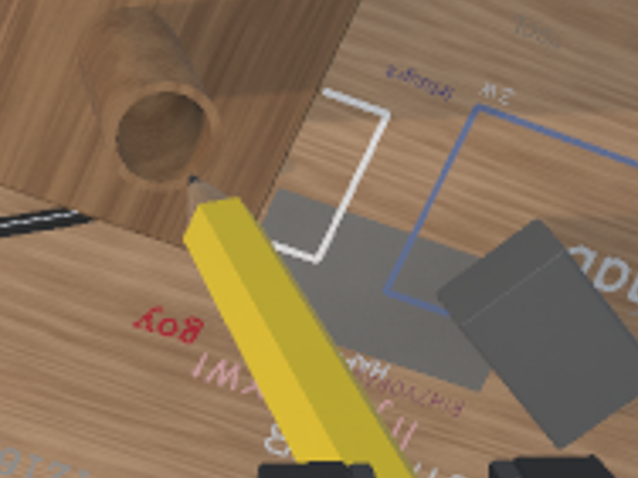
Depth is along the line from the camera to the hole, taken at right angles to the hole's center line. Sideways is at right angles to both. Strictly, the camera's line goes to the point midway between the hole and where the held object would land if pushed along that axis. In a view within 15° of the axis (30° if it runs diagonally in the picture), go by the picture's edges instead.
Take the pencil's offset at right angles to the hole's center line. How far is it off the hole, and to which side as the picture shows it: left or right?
1.2 mm to the right
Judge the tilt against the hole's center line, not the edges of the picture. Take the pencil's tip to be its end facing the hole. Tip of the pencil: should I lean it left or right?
Right.
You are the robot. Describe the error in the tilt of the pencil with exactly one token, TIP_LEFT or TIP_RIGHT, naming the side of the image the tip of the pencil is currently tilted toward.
TIP_LEFT
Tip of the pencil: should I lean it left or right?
Right.
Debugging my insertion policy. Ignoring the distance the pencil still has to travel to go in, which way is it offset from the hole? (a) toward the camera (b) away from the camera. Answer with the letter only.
b
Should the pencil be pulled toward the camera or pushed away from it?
pulled
